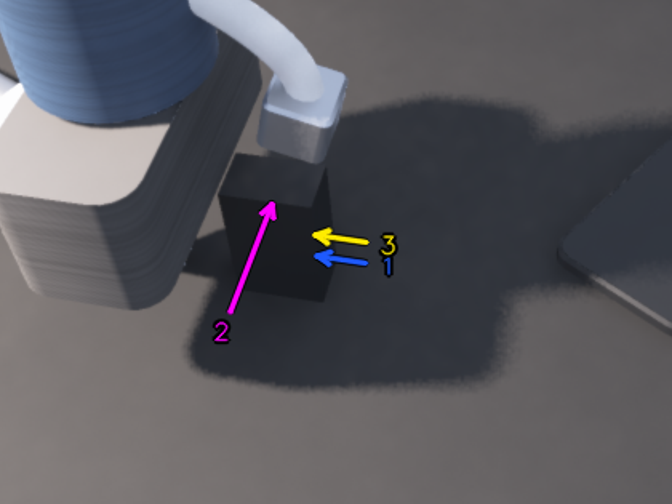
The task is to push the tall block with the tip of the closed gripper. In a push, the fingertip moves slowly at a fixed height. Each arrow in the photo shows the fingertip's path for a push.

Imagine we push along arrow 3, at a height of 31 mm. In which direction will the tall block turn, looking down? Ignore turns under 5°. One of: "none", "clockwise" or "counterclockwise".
none
